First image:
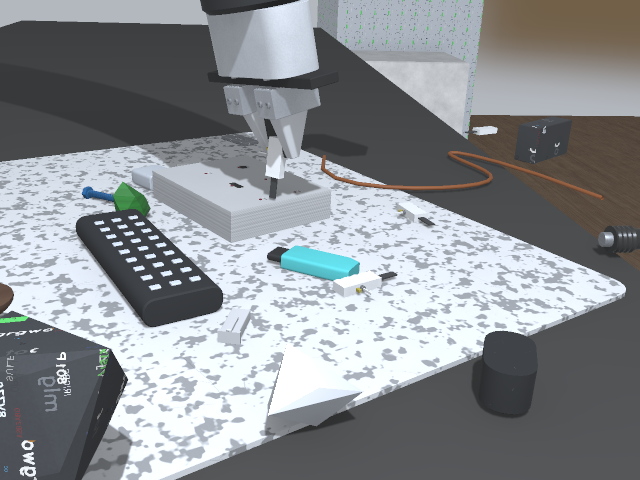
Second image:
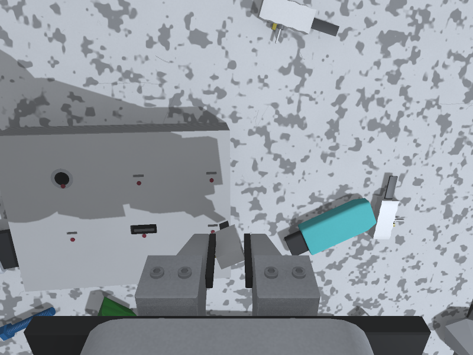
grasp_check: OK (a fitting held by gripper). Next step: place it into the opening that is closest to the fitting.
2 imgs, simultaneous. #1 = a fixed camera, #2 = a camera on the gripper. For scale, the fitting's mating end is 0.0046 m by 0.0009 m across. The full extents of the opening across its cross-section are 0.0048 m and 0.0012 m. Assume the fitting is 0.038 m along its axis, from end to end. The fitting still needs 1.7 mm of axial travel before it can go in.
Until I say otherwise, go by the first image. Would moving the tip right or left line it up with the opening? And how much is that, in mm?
Left, 5 mm
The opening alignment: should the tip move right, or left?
Left
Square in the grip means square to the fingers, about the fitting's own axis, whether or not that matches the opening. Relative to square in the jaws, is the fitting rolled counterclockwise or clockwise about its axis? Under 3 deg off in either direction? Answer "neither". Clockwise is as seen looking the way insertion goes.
Counterclockwise
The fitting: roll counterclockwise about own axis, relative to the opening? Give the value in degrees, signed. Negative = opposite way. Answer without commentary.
20
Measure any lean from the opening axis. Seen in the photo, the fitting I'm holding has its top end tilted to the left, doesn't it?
No
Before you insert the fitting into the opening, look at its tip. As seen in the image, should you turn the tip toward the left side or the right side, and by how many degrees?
The right side, 5 degrees
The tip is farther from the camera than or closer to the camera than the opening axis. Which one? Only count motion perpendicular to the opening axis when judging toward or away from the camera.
Closer
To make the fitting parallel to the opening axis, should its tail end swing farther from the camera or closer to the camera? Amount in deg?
Closer, 4 deg
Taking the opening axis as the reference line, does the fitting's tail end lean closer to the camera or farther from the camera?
Farther
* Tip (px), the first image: [272, 197]
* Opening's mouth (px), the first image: [265, 198]
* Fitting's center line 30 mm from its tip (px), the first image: [277, 151]
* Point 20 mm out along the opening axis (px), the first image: [265, 168]
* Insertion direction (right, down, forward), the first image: [-0.03, 0.93, 0.38]
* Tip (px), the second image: [223, 223]
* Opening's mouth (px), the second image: [212, 225]
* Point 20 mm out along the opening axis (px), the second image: [214, 246]
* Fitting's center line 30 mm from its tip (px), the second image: [229, 249]
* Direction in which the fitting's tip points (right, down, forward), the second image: [-0.10, -0.22, 0.97]
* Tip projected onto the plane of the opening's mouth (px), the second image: [223, 221]
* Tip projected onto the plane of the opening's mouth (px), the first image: [272, 200]
